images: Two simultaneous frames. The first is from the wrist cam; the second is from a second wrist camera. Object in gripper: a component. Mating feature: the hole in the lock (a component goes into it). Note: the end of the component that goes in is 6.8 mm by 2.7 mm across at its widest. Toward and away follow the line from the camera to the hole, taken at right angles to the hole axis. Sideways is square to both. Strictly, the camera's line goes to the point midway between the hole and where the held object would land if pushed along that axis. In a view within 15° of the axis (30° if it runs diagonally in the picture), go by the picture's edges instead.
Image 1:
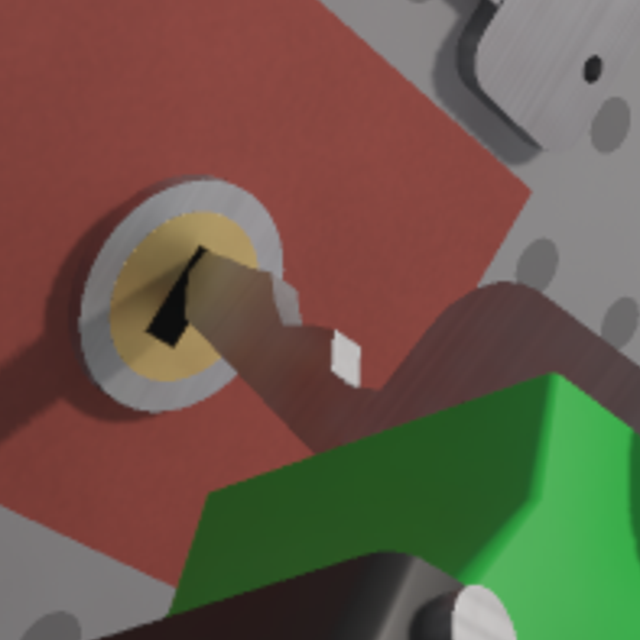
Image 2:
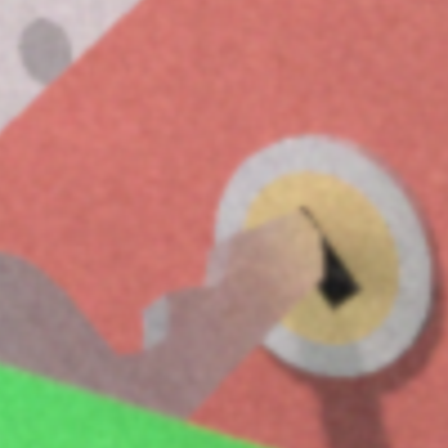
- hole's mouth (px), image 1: (186, 296)
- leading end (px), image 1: (210, 270)
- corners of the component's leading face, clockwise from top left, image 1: (206, 250), (231, 267), (213, 290), (188, 273)
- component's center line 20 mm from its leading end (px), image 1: (342, 400)
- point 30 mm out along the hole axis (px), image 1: (467, 449)
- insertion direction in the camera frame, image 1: [-0.68, -0.21, 0.70]
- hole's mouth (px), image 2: (318, 258)
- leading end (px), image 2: (298, 229)
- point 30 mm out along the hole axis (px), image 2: (66, 390)
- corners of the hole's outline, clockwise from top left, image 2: (275, 226), (304, 204), (363, 290), (332, 311)
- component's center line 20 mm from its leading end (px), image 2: (159, 365)
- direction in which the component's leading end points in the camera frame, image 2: [0.56, -0.34, 0.75]
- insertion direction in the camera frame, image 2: [0.63, -0.16, 0.76]
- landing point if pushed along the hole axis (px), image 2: (301, 227)
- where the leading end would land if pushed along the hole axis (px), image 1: (206, 268)
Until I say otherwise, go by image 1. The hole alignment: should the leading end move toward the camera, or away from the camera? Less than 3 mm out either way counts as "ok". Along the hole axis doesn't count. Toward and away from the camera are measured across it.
ok
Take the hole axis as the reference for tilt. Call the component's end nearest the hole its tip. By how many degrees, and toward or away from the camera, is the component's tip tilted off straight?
5.1 degrees, away from the camera.
